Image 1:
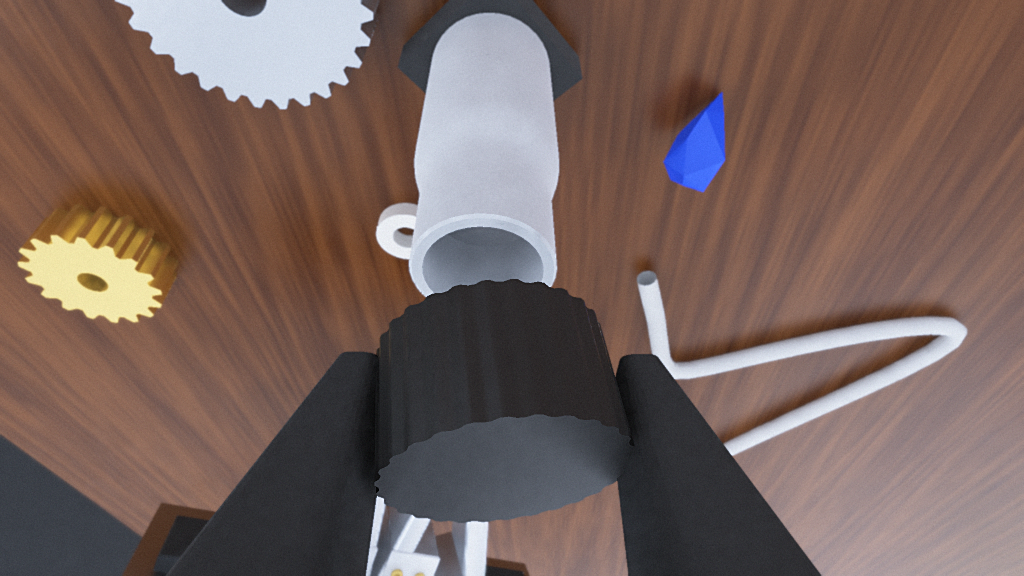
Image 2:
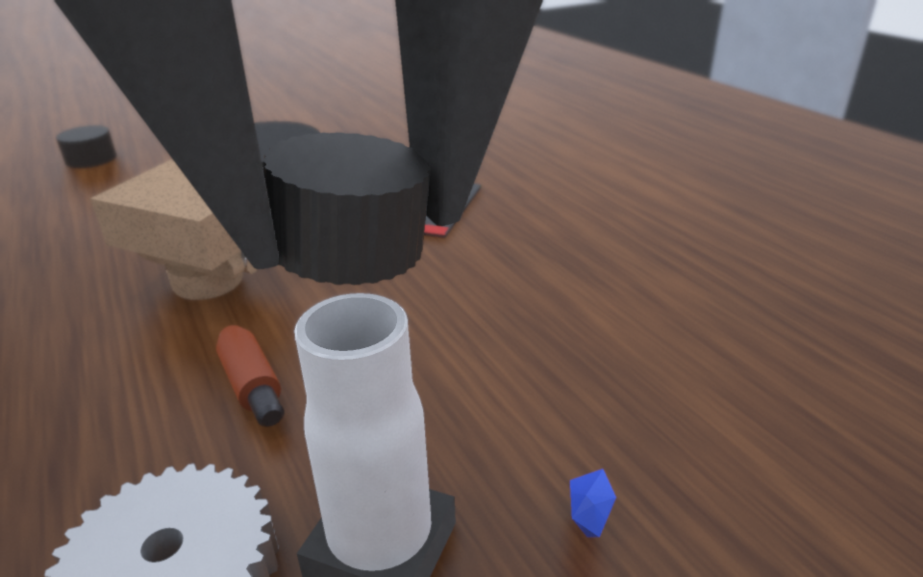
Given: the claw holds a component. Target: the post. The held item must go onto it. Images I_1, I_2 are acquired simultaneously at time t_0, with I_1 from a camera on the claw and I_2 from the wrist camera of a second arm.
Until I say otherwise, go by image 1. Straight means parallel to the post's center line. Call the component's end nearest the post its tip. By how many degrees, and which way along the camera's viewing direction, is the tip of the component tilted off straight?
3° toward the camera

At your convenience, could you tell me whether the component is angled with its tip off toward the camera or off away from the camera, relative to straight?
Toward

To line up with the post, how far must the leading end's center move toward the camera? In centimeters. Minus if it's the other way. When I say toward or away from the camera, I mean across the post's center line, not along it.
-0.22

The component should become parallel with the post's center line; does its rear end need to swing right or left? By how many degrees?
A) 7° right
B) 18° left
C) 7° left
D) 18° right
C

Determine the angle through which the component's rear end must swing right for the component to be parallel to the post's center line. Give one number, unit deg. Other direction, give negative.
-7
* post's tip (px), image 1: [483, 272]
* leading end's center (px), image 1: [491, 352]
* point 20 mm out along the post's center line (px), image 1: [479, 374]
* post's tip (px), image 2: [351, 322]
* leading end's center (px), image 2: [346, 244]
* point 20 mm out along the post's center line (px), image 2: [340, 241]
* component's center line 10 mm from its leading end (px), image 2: [347, 200]
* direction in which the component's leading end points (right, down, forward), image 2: [-0.12, 0.84, 0.53]
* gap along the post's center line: 1.78 cm
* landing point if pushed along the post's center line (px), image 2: [355, 315]
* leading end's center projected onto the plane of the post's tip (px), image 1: [493, 262]
